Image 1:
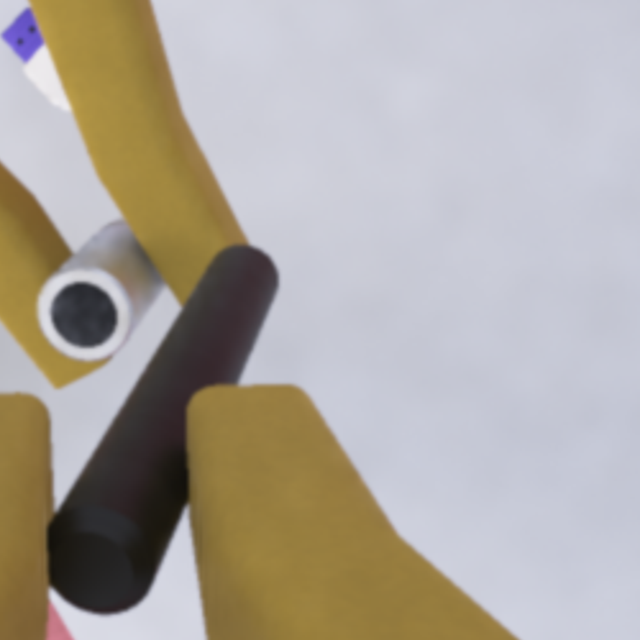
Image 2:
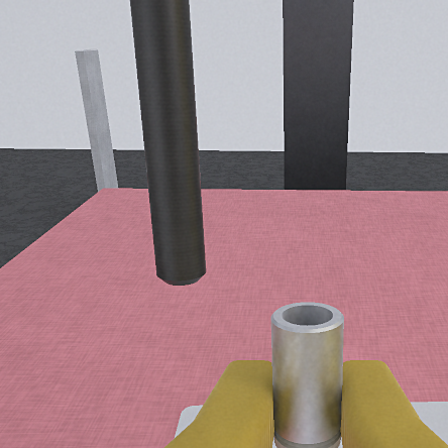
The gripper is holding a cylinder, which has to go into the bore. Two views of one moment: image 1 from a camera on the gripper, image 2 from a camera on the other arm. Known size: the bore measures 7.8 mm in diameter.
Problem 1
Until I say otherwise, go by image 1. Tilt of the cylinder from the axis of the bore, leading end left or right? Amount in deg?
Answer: 0°
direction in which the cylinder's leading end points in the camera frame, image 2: [-0.01, 0.94, 0.35]
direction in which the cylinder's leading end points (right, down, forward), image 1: [0.25, -0.26, 0.93]
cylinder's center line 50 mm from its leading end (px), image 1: [134, 487]
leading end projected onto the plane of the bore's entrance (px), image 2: [184, 305]
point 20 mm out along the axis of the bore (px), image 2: [307, 182]
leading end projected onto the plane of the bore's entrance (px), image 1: [250, 264]
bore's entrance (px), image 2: [307, 314]
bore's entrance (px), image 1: [83, 315]
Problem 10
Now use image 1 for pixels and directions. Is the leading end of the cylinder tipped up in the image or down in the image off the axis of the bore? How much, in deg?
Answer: up, 1°
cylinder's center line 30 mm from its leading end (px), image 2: [165, 71]
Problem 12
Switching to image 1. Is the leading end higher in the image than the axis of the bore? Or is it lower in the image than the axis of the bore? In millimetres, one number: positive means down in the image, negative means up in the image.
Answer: -7.2
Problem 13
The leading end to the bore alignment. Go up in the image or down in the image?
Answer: down
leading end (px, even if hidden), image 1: [244, 276]
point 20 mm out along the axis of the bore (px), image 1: [29, 378]
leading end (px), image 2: [182, 280]
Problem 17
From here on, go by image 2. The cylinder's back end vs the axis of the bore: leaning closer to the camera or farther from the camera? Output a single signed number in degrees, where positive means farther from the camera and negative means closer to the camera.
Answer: 1
